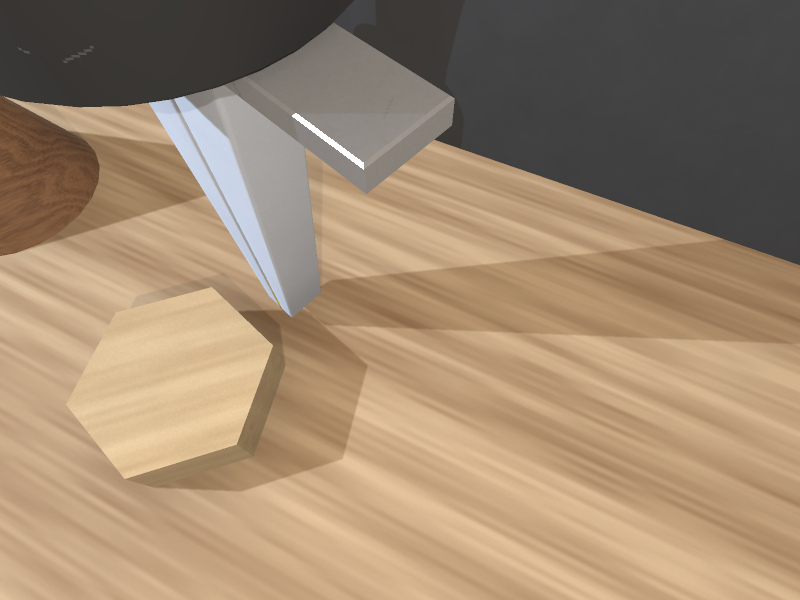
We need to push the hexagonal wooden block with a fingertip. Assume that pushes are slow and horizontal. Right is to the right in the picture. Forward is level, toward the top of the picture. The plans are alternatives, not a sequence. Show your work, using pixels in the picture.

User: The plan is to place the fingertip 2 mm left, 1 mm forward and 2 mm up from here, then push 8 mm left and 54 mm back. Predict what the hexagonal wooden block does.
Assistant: Center of mass: (183, 383)
Path: (289, 292) to (250, 428)
Looking along the push, its line passes 28 mm left of the center of mass.
Pushing on the left turns it clockwise.
Answer: It slides, and turns clockwise by about 40° (seen from above).

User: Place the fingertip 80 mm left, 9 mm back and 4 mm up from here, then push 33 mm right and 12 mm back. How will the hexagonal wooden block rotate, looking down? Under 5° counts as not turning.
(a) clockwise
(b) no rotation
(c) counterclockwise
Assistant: Center of mass: (183, 383)
Path: (87, 312) to (164, 339)
Looking along the push, its line passes 13 mm left of the center of mass.
Pushing on the left turns it clockwise.
Answer: a
